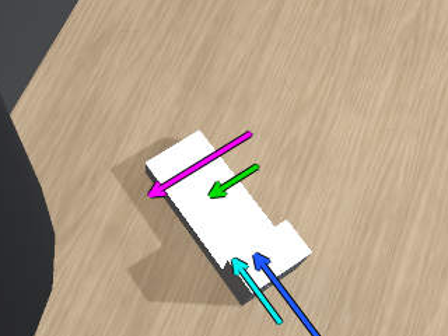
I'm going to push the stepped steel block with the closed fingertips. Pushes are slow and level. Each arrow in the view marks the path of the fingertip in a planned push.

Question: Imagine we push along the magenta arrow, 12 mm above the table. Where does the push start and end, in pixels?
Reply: From (249, 134) to (151, 194)

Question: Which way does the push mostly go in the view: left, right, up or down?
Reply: left

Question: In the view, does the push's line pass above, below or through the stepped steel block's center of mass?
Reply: Above it

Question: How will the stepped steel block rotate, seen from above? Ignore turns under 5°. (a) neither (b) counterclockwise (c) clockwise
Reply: b
